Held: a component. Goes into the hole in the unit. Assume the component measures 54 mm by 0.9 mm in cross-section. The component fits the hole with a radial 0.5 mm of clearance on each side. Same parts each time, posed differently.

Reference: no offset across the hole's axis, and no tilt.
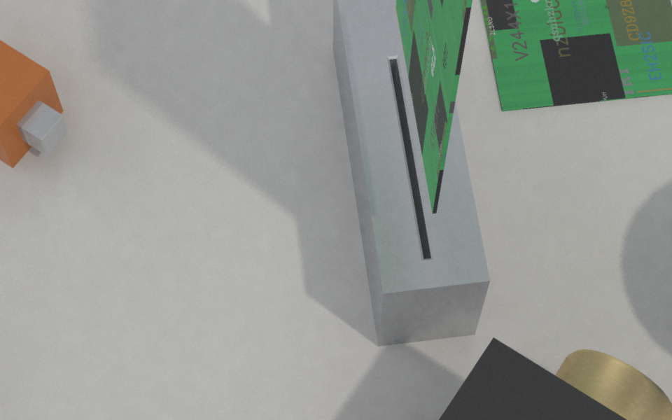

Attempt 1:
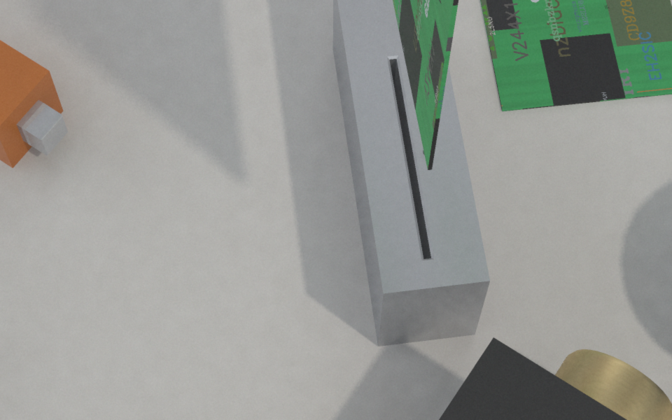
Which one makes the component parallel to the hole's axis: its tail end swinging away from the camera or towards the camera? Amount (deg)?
towards, 1 degree
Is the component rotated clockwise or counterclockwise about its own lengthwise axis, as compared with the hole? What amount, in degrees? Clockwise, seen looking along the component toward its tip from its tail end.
counterclockwise, 1 degree
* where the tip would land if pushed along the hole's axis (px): [397, 153]
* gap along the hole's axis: 42.9 mm
